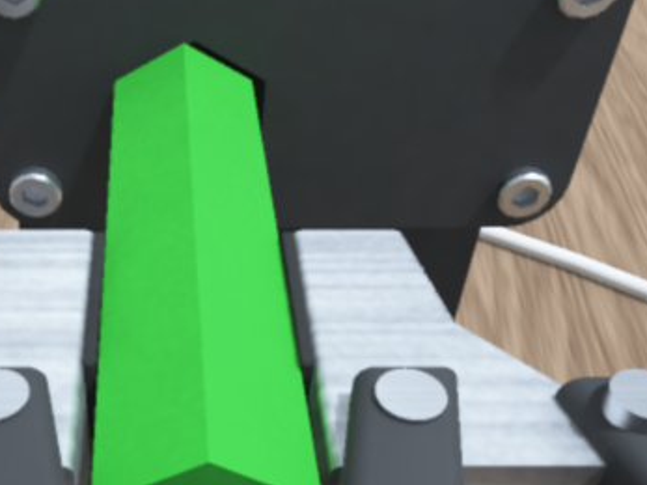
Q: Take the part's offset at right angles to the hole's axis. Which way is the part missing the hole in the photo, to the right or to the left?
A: It's missing it to the left.
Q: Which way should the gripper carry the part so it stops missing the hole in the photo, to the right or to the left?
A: It should carry it to the right.
